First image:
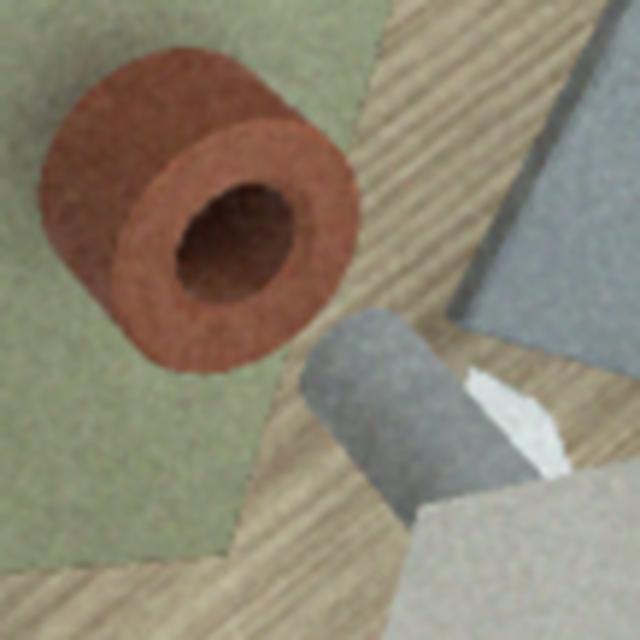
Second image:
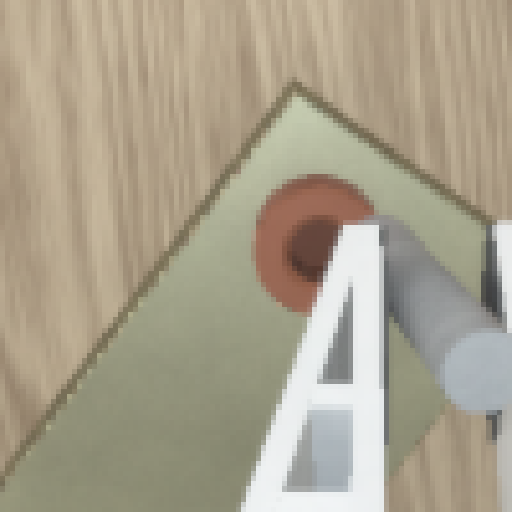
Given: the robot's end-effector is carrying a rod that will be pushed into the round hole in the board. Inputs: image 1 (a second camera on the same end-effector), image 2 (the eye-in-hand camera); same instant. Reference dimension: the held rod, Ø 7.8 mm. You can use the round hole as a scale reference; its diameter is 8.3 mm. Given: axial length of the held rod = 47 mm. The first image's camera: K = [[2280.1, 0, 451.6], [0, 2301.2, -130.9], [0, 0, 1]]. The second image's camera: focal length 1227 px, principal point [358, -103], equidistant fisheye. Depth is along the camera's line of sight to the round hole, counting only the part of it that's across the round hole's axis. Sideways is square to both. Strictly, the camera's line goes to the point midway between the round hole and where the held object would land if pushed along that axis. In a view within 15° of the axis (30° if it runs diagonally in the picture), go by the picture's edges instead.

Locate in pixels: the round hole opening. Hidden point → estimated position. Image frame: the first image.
[243, 252]
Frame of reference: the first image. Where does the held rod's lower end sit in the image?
[355, 361]
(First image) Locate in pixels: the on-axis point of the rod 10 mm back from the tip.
[443, 464]
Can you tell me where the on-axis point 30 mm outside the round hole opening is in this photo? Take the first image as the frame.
[518, 529]
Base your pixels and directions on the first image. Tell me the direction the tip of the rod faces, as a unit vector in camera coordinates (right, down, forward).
[-0.54, -0.43, 0.72]
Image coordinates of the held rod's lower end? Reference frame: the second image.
[380, 244]
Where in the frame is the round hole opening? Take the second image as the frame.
[320, 253]
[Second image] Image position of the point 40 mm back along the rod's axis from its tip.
[464, 346]
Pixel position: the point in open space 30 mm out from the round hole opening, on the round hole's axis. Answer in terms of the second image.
[332, 317]
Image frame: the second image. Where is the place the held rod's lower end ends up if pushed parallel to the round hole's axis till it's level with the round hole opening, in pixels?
[375, 234]
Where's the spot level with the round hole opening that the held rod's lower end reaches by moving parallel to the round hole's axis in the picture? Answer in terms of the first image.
[308, 313]
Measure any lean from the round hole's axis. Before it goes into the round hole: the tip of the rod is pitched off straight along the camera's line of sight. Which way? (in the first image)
Toward the lens
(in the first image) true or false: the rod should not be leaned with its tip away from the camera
false
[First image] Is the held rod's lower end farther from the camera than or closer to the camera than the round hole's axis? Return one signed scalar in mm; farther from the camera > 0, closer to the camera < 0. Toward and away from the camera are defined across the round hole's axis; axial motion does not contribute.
7.4
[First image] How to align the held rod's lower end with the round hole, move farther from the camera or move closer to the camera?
closer
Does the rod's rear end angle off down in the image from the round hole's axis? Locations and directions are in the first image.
yes
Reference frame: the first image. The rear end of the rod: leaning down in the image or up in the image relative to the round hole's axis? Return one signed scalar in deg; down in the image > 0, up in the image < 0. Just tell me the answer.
3
